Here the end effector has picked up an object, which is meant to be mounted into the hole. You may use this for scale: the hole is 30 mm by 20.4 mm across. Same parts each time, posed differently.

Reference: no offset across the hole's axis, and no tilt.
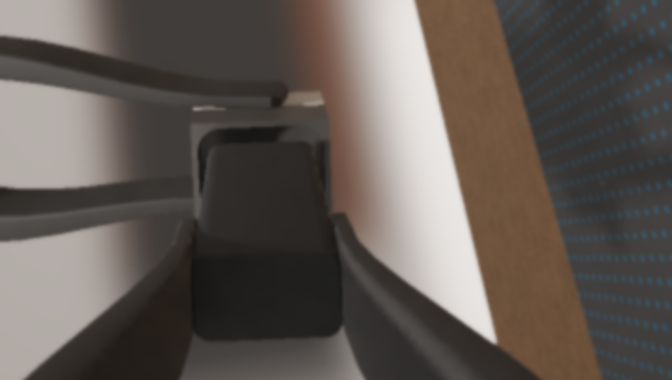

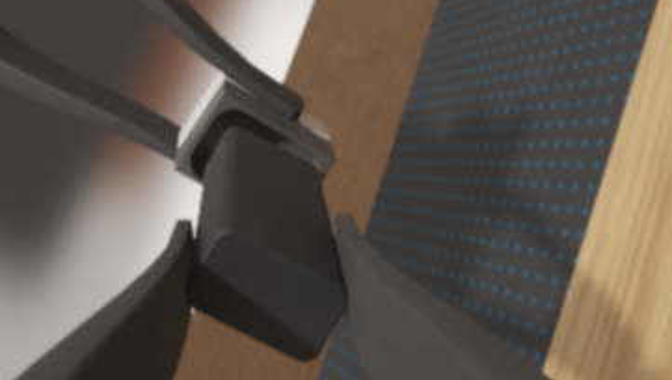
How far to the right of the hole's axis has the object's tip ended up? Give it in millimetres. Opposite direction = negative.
1.4
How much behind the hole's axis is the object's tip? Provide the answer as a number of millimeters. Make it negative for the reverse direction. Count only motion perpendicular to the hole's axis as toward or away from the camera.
-2.0
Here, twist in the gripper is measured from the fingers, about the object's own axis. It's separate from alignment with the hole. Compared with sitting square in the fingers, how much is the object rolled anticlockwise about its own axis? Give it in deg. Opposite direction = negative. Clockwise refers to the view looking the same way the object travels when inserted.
-30.1
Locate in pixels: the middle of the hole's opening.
(255, 165)

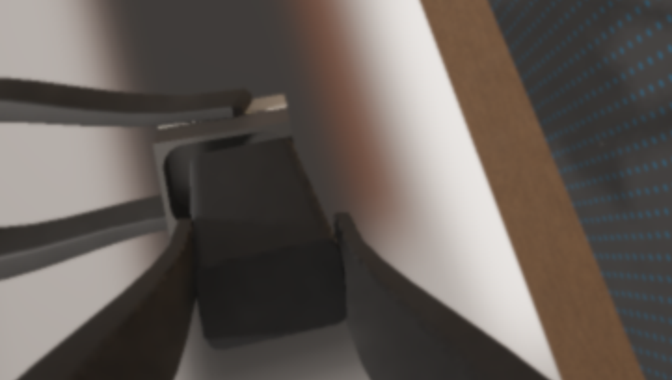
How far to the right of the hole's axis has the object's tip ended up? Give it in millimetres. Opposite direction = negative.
3.7
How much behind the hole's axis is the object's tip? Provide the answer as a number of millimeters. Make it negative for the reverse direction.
-1.9
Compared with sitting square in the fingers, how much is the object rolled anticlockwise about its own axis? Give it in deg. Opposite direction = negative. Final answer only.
7.6
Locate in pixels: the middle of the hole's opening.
(229, 179)
